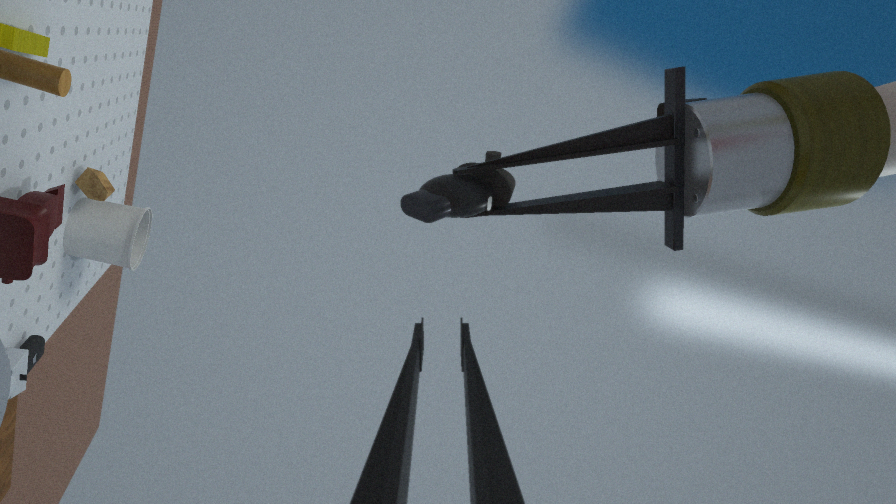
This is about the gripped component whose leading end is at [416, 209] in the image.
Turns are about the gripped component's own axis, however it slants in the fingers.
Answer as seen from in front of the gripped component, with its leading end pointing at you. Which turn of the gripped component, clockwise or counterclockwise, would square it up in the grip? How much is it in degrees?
Counterclockwise, 14 degrees
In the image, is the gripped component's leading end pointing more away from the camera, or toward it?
Toward
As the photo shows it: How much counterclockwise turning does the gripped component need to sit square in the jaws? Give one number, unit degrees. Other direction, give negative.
14
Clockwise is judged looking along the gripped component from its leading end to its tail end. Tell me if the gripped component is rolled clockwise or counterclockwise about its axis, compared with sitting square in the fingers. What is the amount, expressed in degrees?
Clockwise, 14 degrees
